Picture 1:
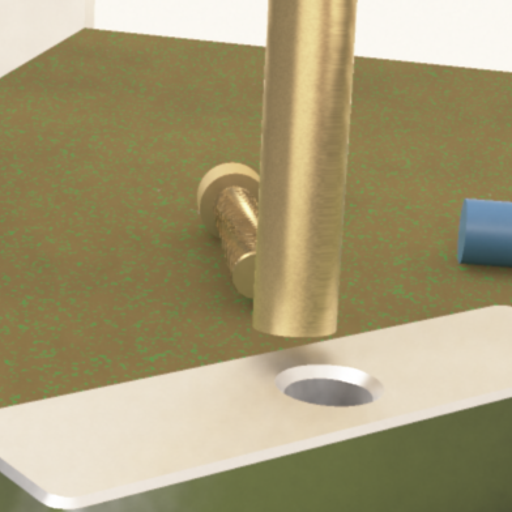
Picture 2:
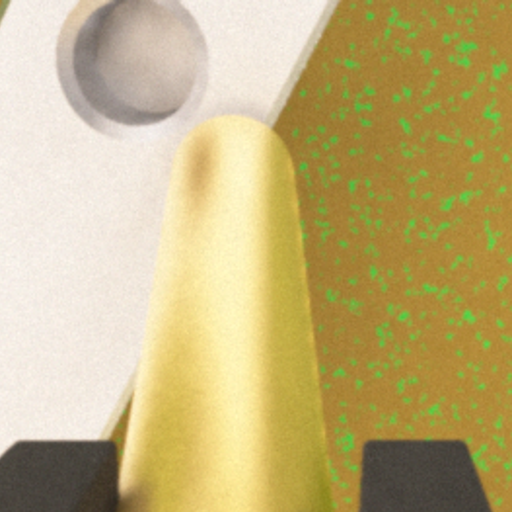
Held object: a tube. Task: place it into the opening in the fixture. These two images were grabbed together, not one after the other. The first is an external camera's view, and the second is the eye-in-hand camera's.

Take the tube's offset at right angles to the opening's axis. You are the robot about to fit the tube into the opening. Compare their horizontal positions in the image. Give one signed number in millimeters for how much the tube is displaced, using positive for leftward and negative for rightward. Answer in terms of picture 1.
+6.9 mm

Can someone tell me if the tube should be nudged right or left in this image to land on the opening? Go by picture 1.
It should be nudged right.

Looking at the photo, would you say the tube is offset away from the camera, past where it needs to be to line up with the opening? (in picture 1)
Yes

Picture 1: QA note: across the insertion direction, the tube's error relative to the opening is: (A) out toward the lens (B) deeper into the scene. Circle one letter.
B

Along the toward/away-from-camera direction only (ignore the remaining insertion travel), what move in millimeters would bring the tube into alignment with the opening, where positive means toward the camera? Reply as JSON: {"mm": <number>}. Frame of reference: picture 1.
{"mm": 16.3}

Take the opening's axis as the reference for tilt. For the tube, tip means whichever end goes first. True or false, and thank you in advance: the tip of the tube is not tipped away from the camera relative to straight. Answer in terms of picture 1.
True

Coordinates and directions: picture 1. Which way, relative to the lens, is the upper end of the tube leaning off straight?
Away from the lens
